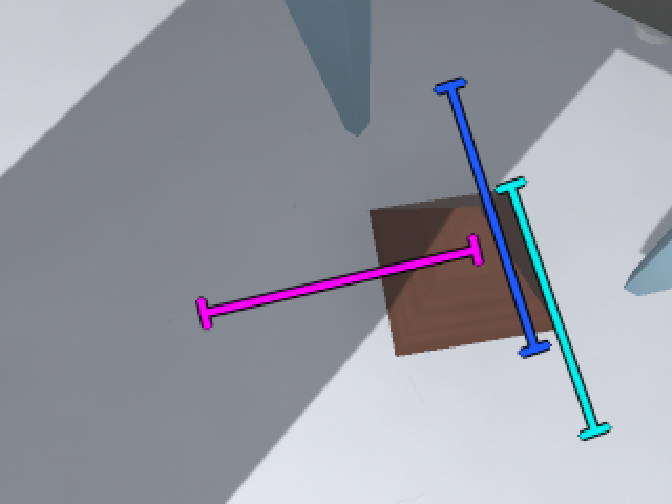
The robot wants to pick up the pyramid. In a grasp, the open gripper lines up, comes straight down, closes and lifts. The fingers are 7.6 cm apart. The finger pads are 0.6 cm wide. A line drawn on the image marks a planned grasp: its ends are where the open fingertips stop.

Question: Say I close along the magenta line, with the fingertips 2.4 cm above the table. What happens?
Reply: A finger hits the pyramid on the way in.
